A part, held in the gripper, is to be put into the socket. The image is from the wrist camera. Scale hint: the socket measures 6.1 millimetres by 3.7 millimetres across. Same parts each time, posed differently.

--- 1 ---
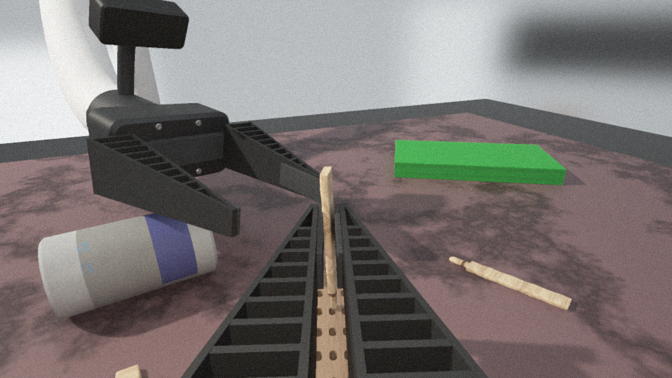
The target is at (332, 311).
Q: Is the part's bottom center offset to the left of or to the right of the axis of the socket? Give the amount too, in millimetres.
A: 1.3 mm right
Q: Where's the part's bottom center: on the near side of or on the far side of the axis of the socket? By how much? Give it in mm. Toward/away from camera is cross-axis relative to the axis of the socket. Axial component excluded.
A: 2.6 mm to the far side

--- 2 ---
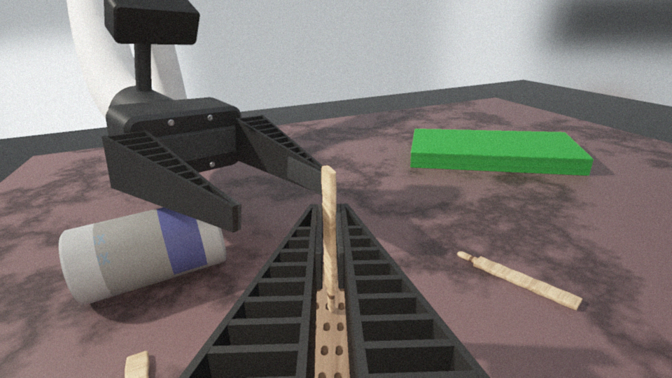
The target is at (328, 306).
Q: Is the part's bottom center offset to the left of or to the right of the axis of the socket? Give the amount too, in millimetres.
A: 1.3 mm right
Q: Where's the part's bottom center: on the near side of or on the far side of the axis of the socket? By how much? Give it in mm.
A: 4.0 mm to the near side

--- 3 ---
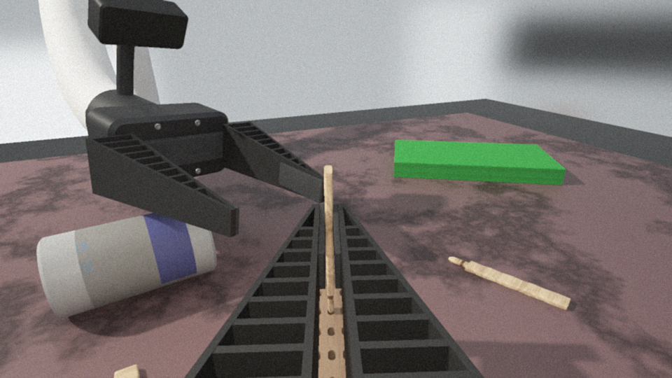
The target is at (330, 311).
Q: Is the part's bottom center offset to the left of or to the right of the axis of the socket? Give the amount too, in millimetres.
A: 0.0 mm
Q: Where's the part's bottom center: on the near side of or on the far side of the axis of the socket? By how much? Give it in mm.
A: 0.0 mm

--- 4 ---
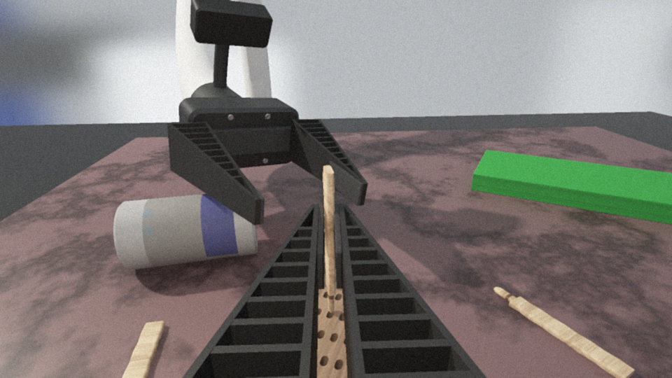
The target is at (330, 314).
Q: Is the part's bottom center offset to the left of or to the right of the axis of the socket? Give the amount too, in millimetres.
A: 0.5 mm right
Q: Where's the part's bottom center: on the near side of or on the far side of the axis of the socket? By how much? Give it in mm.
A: 1.8 mm to the far side

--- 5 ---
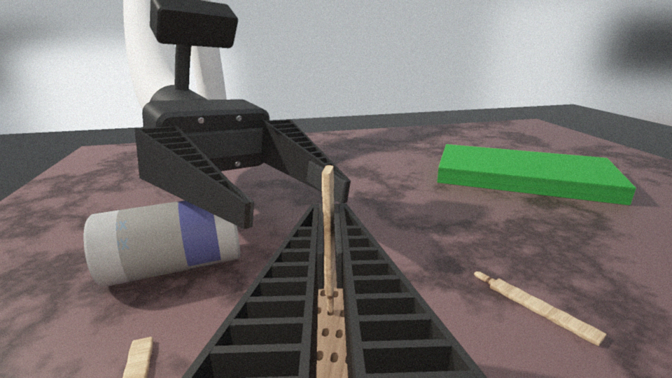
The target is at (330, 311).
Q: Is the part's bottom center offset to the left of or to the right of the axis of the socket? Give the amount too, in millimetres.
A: 0.0 mm
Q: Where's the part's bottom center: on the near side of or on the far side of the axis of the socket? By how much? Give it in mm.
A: 0.1 mm to the far side

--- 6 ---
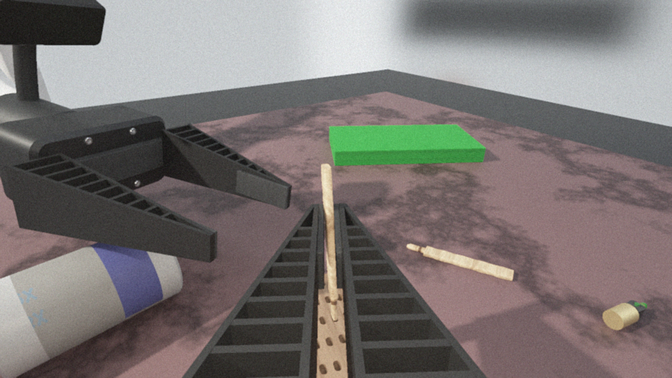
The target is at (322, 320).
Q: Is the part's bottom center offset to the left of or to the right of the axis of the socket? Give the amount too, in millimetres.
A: 6.7 mm right
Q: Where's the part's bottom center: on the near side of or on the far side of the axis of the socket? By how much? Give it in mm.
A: 9.4 mm to the near side

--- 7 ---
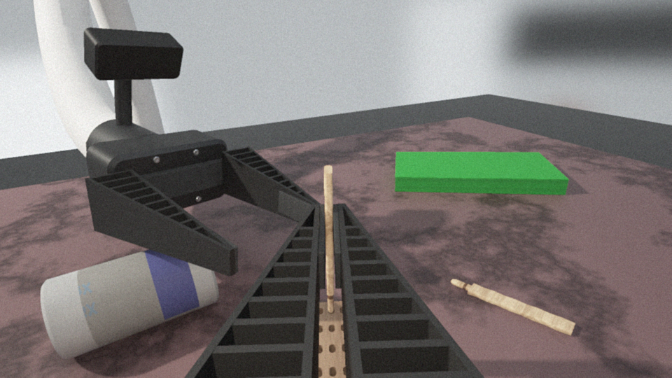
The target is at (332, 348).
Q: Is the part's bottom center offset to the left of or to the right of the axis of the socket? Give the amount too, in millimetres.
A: 0.6 mm right
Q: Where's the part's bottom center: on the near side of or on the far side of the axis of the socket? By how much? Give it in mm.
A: 8.4 mm to the far side

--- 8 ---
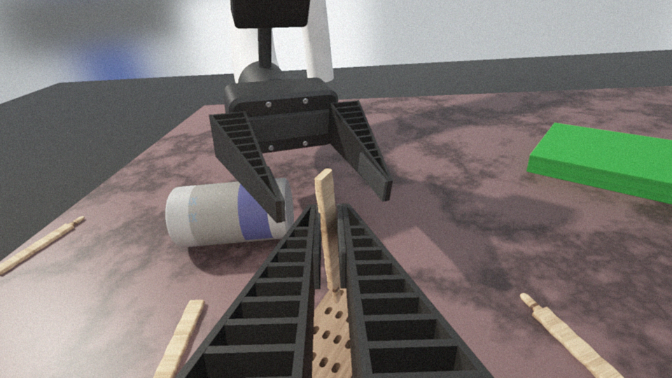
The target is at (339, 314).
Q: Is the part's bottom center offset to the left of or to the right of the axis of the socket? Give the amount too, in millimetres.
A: 0.0 mm
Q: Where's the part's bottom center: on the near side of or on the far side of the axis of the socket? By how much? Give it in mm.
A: 0.2 mm to the far side
